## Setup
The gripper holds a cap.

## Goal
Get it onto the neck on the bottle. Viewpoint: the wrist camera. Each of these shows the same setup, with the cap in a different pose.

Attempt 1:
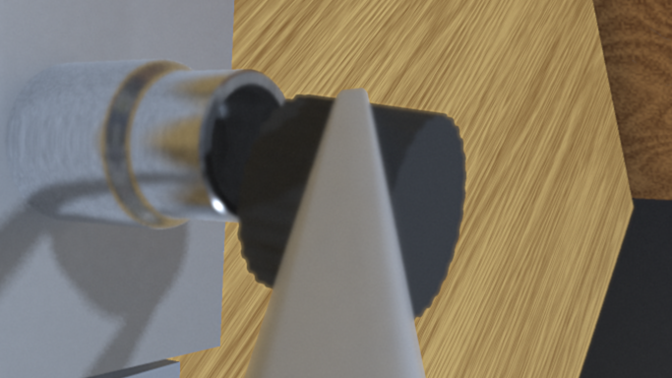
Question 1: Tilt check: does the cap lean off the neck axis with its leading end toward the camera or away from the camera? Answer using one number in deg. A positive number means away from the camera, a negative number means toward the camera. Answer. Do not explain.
-6
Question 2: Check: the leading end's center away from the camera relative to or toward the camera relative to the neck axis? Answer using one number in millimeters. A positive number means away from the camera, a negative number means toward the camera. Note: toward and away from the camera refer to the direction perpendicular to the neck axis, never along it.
+1.9
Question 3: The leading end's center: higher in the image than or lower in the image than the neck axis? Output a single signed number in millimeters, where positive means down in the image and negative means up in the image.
+7.1

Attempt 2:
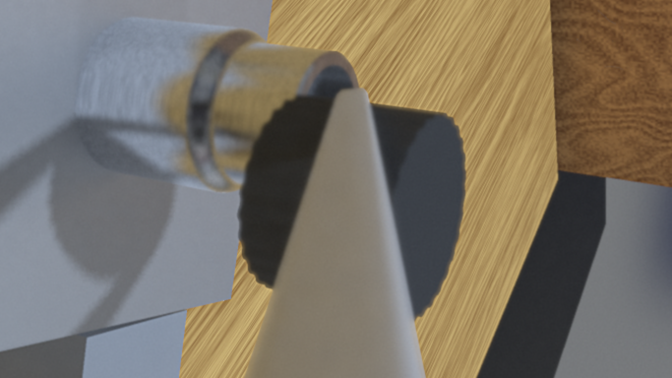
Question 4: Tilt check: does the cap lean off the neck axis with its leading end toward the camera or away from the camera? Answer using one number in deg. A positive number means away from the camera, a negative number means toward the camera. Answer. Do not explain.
0
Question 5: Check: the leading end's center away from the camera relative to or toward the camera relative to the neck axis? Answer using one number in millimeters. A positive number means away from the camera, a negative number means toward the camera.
-8.9
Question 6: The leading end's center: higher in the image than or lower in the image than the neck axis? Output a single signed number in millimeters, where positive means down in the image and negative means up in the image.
+12.0

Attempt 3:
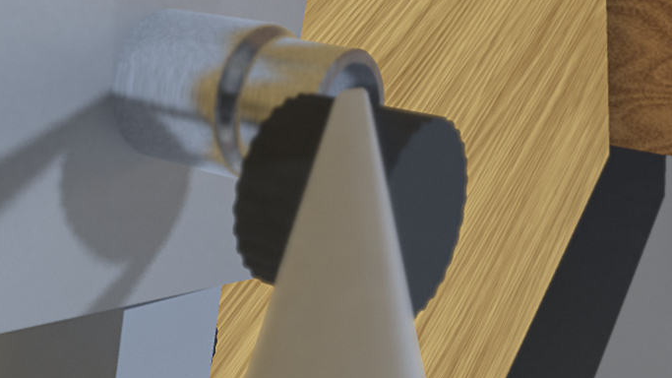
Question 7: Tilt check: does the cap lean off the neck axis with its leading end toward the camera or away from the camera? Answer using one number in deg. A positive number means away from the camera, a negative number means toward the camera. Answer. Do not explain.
0
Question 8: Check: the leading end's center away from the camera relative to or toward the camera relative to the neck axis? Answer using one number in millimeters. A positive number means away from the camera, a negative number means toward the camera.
-14.2
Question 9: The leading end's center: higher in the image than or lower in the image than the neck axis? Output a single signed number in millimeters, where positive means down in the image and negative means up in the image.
+13.5

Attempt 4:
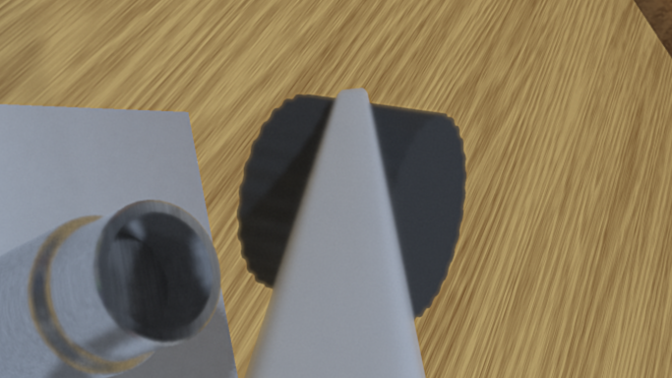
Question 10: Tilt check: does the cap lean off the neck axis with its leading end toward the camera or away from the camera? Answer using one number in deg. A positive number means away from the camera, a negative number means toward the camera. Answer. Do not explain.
-12
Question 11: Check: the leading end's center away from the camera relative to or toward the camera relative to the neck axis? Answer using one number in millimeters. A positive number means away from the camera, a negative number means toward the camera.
+10.7
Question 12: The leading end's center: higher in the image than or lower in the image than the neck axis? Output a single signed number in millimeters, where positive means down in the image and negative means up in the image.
-4.2

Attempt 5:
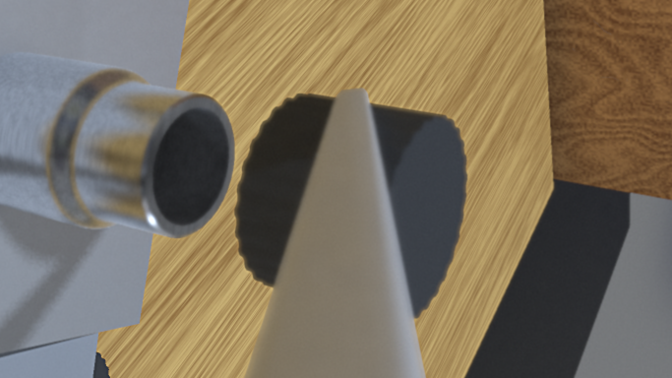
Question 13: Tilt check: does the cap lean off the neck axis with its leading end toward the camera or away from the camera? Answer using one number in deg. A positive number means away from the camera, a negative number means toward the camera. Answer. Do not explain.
0
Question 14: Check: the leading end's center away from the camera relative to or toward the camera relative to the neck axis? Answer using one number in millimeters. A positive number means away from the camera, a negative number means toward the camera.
-0.2
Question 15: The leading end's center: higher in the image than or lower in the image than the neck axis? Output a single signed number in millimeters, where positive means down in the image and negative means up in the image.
+0.2

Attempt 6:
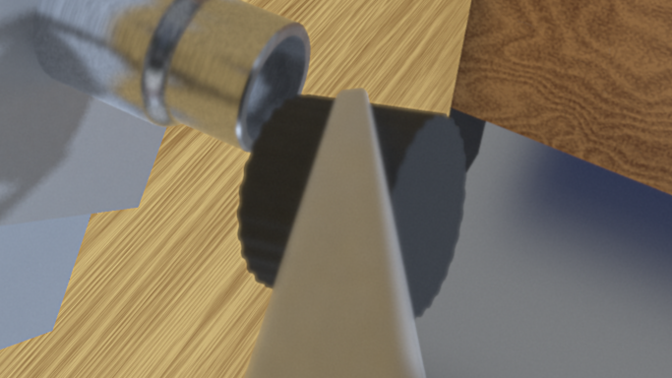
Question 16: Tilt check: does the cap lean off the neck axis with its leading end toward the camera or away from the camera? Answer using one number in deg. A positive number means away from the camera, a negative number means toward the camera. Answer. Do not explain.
+10
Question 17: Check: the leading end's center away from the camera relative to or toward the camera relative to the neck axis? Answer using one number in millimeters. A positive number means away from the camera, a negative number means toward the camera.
-13.9
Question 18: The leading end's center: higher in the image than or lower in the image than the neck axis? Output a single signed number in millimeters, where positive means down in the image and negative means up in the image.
+15.1

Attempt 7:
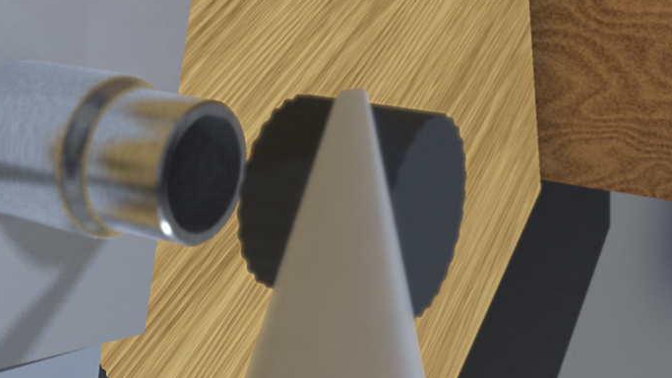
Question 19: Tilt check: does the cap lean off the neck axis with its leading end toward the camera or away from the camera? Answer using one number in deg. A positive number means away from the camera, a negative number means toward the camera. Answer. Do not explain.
0
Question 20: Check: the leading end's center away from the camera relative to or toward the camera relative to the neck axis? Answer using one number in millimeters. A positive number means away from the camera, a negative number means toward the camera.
0.0
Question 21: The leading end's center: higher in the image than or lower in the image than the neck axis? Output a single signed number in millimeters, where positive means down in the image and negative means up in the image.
0.0

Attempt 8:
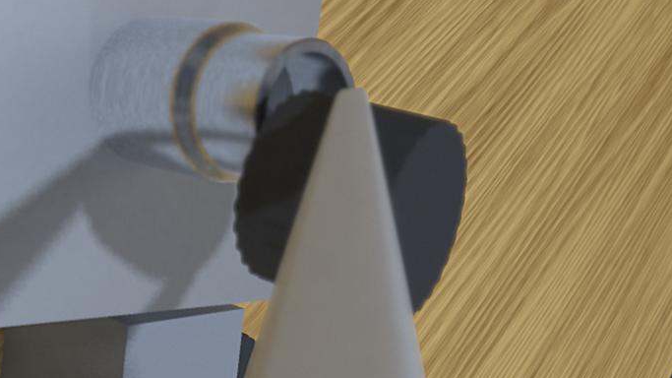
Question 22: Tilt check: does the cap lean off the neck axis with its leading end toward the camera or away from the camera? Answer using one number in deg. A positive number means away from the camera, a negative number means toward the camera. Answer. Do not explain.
-13
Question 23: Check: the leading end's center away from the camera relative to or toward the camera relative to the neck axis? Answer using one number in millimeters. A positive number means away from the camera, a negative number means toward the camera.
-5.6
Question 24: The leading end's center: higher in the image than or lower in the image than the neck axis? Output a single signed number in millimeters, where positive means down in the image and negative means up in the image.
+12.4
